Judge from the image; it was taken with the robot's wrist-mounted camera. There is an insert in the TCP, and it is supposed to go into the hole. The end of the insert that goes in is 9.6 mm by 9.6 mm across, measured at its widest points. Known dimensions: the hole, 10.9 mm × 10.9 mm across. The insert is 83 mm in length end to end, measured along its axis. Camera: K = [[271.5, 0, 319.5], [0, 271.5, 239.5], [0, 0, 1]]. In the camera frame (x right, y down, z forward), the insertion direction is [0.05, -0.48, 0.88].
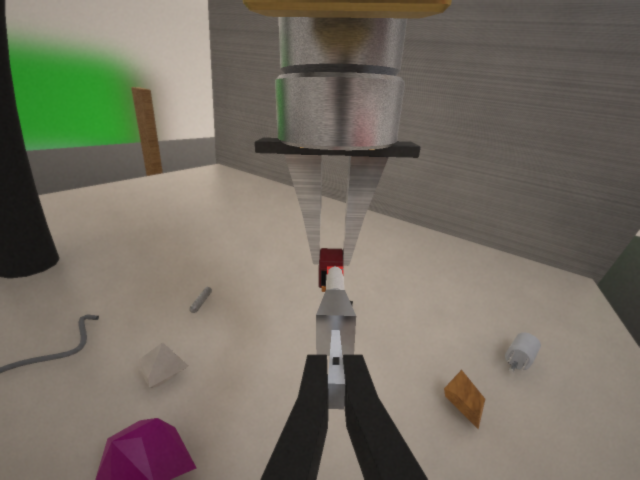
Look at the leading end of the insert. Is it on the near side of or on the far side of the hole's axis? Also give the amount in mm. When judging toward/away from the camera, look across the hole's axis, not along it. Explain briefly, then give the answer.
Tip at (335, 273), hole at (330, 278)
Gap along the axis ≈ 0.6 mm
Pushed straight in, it lands at (335, 272)
Its miss has a component of 6.3 px to the near side
Scale that way ≈ 1.32 px/mm
Offset = 6.3 / 1.32 = 4.8 mm
So: 4.8 mm to the near side
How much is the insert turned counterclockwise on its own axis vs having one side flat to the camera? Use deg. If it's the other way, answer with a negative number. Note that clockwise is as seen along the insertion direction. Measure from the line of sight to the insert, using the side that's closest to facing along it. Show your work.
Across its tip, its midline runs from (327, 272) to (342, 273)
Square to the camera, that would run from (327, 273) to (342, 273)
So it's rolled about 2° clockwise
So: -2
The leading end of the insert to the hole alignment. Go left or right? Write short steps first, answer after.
Tip at (335, 273), hole at (330, 278)
Gap along the axis ≈ 0.6 mm
Pushed straight in, it lands at (335, 272)
Its miss has a component of 4.1 px right
Scale that way ≈ 1.62 px/mm
Offset = 4.1 / 1.62 = 2.5 mm
So: Left
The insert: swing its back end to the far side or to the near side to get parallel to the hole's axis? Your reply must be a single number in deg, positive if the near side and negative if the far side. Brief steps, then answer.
If it were straight, the insert would be seen about 36° from end-on
It's seen about 29° from end-on
Its back end leans 36 - 29 = 7° to the near side, so its tip points to the far side
So: -7
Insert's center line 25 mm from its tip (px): (335, 296)
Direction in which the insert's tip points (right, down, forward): [0.05, -0.38, 0.93]
